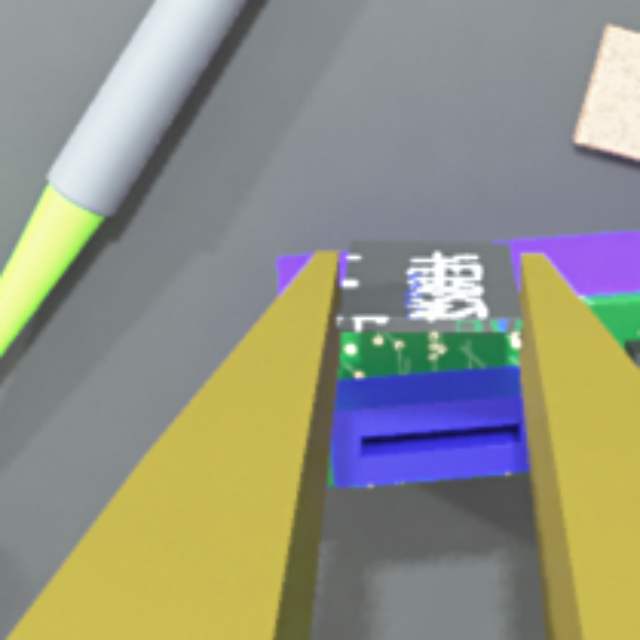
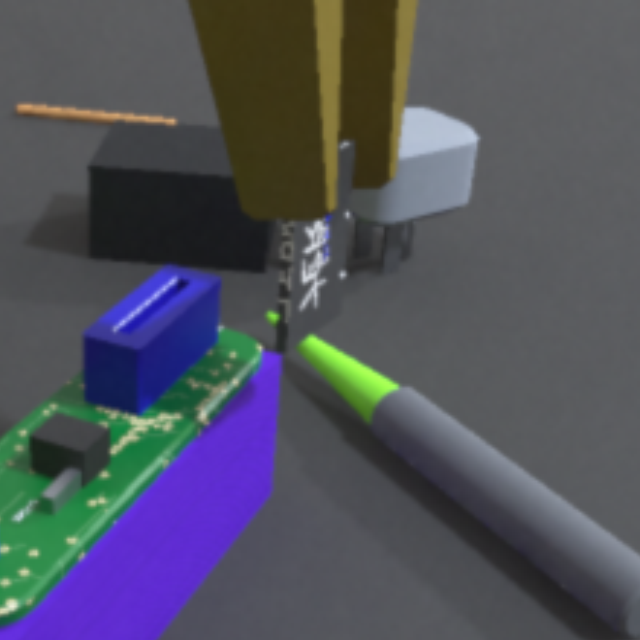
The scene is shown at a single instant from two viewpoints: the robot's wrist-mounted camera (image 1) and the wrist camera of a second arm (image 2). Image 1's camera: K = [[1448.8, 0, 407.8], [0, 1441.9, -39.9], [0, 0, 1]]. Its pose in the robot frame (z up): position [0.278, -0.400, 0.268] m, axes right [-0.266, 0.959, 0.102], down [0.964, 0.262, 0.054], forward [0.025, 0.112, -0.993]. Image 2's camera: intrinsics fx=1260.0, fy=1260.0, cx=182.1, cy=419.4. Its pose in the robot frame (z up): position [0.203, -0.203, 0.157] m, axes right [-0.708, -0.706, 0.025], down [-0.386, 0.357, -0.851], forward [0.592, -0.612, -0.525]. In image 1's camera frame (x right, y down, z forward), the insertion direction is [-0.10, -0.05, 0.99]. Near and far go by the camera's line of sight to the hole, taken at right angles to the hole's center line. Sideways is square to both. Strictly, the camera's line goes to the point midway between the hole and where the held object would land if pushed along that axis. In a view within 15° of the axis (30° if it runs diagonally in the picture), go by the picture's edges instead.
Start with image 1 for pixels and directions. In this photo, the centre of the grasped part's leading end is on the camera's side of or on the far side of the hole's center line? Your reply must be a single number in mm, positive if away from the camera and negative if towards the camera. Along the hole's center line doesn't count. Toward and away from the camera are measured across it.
-29.3
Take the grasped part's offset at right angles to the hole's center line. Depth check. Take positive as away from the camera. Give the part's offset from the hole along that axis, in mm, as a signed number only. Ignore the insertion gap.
-29.3
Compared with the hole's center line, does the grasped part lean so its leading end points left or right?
Right
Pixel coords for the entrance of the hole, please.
[442, 440]
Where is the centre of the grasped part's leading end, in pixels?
[430, 247]
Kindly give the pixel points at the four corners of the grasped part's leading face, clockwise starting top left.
[350, 240], [509, 241], [509, 255], [350, 253]
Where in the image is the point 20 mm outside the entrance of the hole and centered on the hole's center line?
[460, 495]
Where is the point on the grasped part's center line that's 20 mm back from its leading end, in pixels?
[429, 293]
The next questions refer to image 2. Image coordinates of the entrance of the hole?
[154, 304]
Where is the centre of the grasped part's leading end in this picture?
[309, 332]
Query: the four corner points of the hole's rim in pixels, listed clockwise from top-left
[114, 329], [177, 277], [191, 281], [129, 333]
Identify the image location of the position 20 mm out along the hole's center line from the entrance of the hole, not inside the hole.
[156, 203]
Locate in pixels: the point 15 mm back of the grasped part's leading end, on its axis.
[315, 250]
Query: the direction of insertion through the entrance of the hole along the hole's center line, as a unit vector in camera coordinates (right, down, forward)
[-0.02, 0.85, 0.52]
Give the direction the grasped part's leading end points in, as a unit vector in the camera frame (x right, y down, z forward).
[-0.03, 0.91, 0.41]
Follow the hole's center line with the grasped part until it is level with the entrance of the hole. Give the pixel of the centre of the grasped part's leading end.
[308, 340]
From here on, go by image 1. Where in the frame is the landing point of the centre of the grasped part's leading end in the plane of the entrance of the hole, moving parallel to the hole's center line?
[428, 245]
